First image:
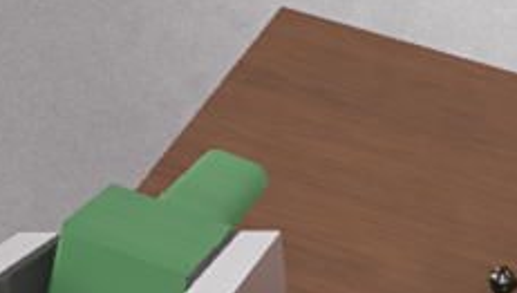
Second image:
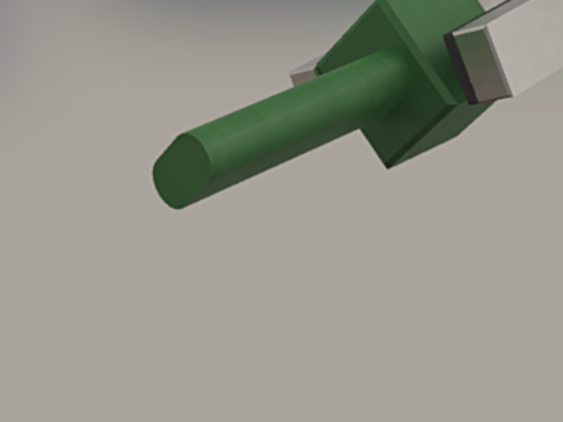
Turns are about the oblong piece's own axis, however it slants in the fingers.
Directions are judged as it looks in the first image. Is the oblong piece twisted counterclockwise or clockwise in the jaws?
Clockwise
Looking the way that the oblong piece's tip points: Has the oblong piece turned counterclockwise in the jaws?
No
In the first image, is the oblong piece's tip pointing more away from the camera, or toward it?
Away
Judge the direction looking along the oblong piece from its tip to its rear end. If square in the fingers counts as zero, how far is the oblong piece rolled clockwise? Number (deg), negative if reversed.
-23
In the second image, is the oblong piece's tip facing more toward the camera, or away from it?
Toward
